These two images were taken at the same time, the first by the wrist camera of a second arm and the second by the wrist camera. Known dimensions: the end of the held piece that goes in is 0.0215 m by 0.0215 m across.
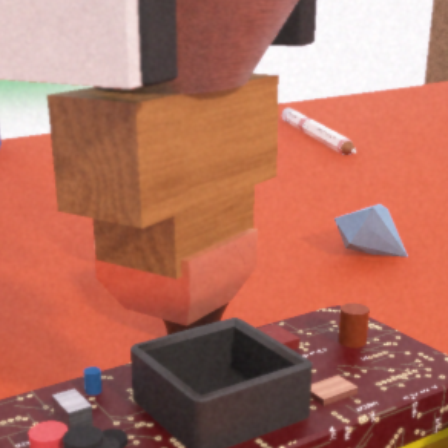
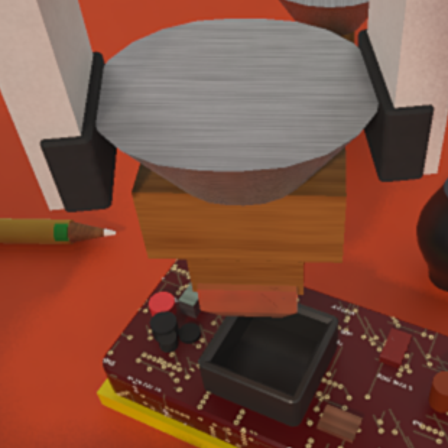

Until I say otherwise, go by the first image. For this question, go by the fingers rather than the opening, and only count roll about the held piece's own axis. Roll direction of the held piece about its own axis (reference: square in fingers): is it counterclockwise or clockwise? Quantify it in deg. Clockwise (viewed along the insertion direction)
Clockwise, 9 deg
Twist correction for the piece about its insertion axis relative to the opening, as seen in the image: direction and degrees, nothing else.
clockwise 22°
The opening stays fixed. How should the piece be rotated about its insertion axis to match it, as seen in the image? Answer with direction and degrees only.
clockwise 22 degrees
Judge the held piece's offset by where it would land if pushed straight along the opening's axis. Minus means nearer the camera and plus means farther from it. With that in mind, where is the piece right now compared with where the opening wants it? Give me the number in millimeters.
+1.0 mm
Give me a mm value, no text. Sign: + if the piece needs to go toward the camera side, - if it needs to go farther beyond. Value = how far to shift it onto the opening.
1.0
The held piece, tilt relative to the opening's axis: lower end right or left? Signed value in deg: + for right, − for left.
+1
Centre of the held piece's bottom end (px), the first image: (179, 304)
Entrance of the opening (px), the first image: (219, 354)
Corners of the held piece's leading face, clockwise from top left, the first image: (124, 308), (172, 285), (231, 300), (186, 325)
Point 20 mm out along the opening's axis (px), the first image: (219, 257)
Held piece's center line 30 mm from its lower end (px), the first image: (173, 145)
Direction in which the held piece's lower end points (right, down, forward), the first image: [0.01, 0.91, 0.42]
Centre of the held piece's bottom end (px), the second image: (254, 291)
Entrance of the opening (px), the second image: (269, 339)
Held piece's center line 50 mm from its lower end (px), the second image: (239, 123)
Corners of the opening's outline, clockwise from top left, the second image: (250, 293), (327, 321), (291, 391), (209, 359)
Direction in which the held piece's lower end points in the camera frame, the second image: [0.02, 0.68, 0.73]
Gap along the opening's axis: 10.2 mm
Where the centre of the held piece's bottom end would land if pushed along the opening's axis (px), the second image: (256, 316)
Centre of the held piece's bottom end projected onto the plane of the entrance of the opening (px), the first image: (180, 352)
